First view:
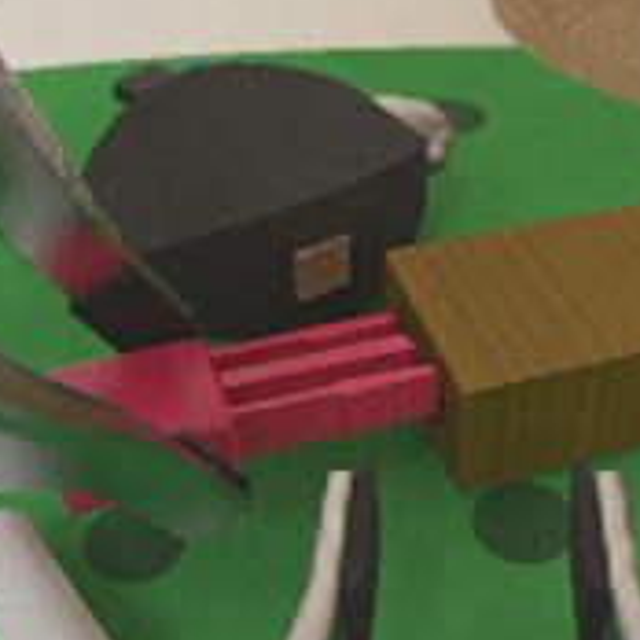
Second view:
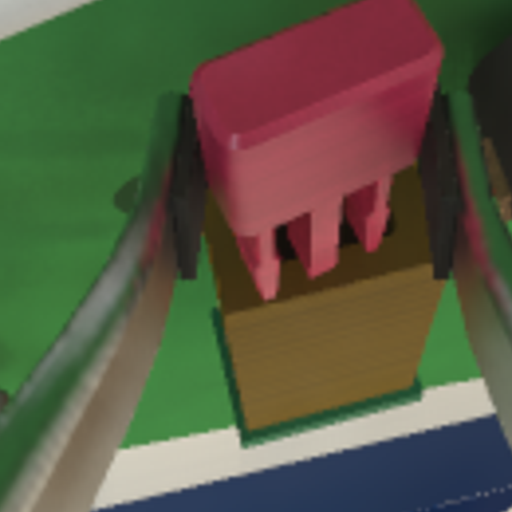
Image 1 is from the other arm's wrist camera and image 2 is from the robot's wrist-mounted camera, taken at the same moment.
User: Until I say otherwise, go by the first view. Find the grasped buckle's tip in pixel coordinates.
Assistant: (412, 361)

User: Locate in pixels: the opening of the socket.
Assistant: (419, 369)

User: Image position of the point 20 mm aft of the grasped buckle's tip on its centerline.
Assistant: (268, 392)

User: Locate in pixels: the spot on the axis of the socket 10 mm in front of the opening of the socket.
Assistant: (350, 386)

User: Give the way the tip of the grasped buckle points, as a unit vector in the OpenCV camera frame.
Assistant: [0.92, -0.23, 0.31]

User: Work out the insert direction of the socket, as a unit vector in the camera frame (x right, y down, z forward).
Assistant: [0.92, -0.25, 0.28]

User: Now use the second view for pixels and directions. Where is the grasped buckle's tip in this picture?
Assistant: (311, 251)

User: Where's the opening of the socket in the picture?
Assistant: (320, 224)

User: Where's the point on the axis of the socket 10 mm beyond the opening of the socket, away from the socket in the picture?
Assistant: (321, 191)

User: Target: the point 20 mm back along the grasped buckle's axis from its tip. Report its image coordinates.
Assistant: (313, 190)

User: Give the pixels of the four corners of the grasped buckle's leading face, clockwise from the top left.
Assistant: (242, 256), (355, 204), (379, 247), (264, 301)

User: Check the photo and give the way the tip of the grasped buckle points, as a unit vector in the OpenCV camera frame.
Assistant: [-0.02, 0.46, 0.89]

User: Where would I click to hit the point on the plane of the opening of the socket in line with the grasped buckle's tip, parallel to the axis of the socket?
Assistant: (311, 257)

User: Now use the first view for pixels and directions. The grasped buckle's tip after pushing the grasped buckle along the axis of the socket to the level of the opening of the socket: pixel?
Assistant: (426, 358)

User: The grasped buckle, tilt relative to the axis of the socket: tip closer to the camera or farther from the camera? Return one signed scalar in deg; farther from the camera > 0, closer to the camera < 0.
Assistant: 1

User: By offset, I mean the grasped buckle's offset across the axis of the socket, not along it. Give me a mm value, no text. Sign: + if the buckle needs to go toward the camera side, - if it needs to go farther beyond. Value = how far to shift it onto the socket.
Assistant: -5

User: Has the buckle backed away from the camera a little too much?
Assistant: No

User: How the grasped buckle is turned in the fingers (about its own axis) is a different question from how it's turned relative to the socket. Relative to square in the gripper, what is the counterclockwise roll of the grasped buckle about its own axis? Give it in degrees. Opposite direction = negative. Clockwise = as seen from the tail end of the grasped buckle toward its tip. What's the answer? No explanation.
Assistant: 26

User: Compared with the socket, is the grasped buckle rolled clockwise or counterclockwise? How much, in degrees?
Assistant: 11 deg counterclockwise

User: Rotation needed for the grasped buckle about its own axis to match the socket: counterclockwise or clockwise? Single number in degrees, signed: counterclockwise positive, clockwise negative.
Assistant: -11

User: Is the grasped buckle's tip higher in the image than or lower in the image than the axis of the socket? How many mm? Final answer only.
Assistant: 1 mm higher

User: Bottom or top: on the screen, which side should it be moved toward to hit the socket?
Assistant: bottom

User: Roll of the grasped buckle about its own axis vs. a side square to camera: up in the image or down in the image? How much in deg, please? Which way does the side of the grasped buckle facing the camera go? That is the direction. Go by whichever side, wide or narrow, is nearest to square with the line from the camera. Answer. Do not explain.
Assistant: 33 deg down

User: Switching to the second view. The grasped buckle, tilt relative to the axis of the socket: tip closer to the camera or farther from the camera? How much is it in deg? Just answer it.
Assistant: 2 deg farther
